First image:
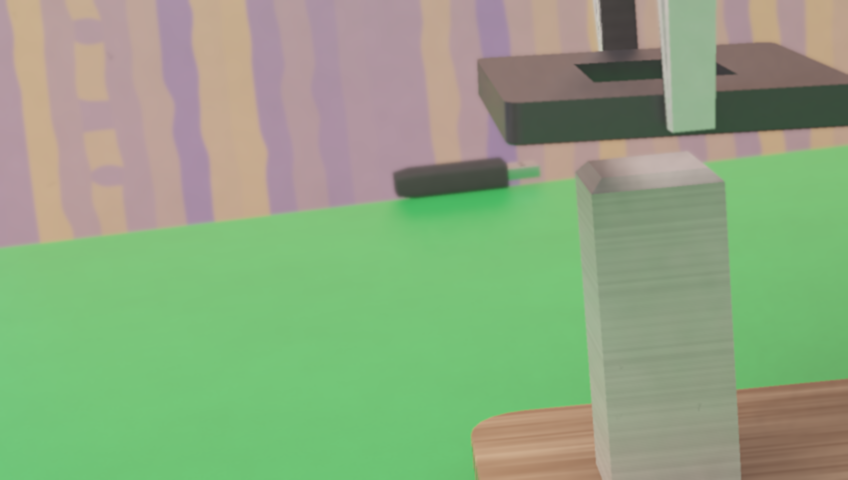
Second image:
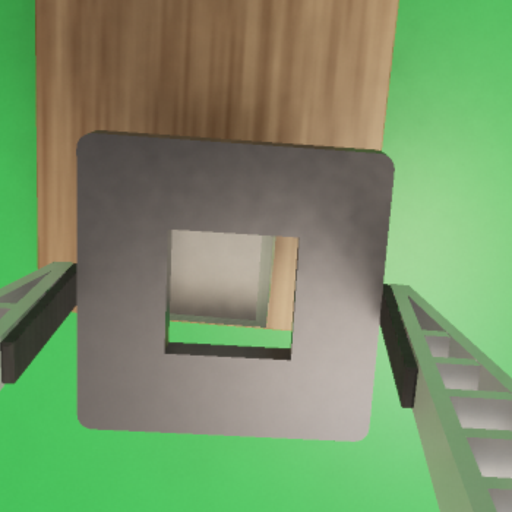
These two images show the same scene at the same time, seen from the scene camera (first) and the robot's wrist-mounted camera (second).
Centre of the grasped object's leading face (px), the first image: (653,108)
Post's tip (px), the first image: (646,164)
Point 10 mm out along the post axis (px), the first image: (642,100)
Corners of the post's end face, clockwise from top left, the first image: (587,160), (687,150), (708,167), (601,177)
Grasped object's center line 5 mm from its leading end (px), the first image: (652,76)
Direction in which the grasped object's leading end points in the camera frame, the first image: [0.05, 0.97, 0.23]
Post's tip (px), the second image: (214,275)
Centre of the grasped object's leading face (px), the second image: (232,286)
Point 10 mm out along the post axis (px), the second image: (208,291)
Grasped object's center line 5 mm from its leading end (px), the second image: (231,294)
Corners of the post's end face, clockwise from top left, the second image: (170,227), (262,235), (255,320), (167,313)
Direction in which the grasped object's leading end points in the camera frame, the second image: [-0.05, -0.27, 0.96]
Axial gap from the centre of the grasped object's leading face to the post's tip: 9.2 mm
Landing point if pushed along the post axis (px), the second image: (236,271)
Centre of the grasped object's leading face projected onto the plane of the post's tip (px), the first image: (656,167)

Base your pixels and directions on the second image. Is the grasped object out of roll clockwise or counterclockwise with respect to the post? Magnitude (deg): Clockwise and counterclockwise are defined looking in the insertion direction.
1 degree counterclockwise

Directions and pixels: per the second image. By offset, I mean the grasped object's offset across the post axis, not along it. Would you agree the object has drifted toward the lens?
Yes

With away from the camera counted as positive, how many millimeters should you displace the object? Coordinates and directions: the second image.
1.8 mm

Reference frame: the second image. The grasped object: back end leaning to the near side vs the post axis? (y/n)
Yes

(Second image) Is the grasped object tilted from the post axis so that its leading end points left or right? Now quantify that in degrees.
1 degree left

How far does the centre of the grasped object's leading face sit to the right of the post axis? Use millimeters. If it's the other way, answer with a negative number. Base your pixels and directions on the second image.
3.7

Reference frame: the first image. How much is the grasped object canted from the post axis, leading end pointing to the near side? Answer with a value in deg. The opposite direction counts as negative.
-1
